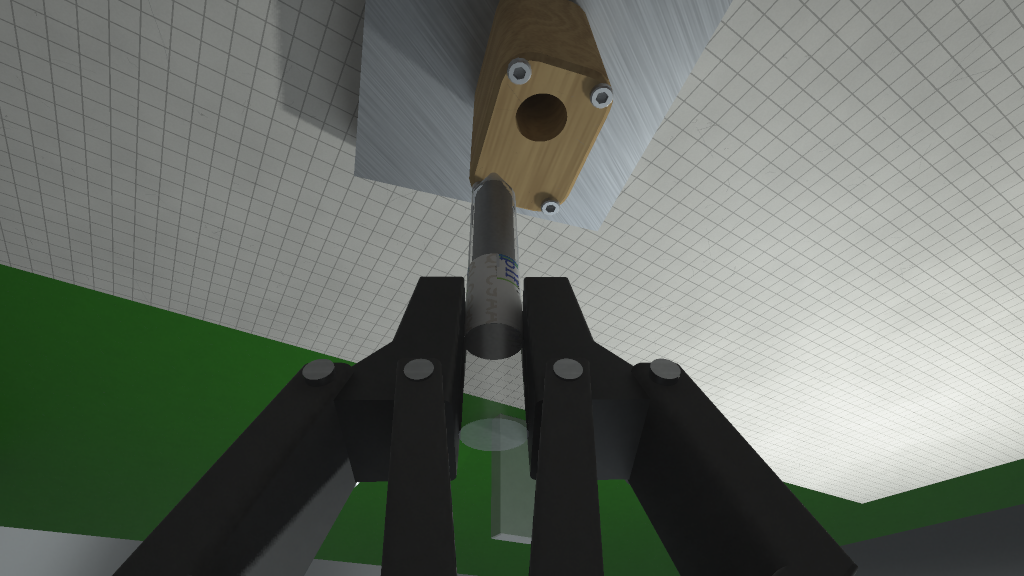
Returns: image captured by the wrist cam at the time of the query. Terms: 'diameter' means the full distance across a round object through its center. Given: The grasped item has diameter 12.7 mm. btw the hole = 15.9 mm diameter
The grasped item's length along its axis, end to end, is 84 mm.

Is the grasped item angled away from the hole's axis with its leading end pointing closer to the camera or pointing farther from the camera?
farther
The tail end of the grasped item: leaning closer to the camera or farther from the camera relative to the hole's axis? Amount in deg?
closer, 2 deg
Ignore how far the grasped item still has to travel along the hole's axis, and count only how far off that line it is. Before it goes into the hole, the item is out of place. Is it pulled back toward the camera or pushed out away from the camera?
Pushed out
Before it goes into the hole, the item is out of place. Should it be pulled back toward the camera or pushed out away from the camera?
Pulled back
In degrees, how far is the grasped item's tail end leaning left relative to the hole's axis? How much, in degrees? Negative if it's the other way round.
-1
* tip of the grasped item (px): (493, 176)
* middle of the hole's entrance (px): (541, 118)
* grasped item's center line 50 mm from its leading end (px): (493, 296)
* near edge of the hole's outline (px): (541, 93)
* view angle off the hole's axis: 29 deg
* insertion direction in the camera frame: [-0.02, -0.75, 0.66]
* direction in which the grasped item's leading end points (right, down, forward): [-0.02, -0.72, 0.69]
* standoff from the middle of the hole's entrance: 13.3 mm
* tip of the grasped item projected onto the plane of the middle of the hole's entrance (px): (493, 152)
